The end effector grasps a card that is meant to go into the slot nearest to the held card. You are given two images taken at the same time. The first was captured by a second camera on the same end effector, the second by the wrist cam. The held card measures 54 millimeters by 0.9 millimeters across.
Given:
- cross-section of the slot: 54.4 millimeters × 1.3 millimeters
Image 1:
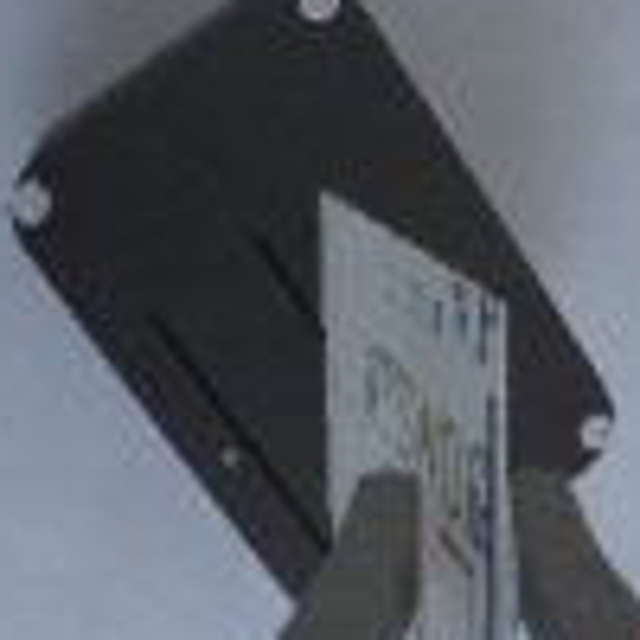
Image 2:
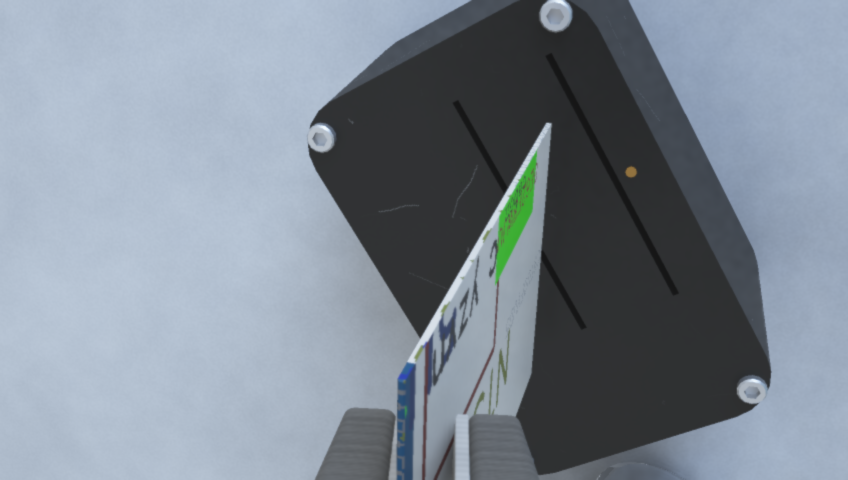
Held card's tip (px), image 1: [328, 365]
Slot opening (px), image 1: [351, 373]
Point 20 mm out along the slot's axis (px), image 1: [373, 406]
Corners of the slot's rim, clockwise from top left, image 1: [256, 244], [263, 239], [440, 493], [433, 497]
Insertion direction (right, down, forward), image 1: [-0.21, -0.31, 0.93]
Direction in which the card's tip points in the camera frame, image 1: [-0.26, -0.30, 0.92]
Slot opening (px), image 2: [521, 218]
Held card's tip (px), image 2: [538, 255]
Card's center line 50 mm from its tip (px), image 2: [474, 400]
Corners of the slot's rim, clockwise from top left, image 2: [454, 107], [460, 104], [584, 323], [578, 325]
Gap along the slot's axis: 7.9 mm
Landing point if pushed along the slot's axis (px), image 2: [544, 238]
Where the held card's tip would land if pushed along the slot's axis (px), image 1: [321, 353]
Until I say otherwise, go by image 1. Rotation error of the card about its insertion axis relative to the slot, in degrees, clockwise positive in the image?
+32
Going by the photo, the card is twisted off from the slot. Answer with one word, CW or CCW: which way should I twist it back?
CCW
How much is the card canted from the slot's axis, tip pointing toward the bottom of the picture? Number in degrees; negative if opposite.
0
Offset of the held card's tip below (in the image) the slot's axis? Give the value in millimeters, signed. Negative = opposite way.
-3.6
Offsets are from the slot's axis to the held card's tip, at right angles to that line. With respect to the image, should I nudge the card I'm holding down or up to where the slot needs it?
down
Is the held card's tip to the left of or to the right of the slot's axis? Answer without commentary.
Left
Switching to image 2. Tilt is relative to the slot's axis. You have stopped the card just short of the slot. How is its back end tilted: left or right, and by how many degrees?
Left, 3°
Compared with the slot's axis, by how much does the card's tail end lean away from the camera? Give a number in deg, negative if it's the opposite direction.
1
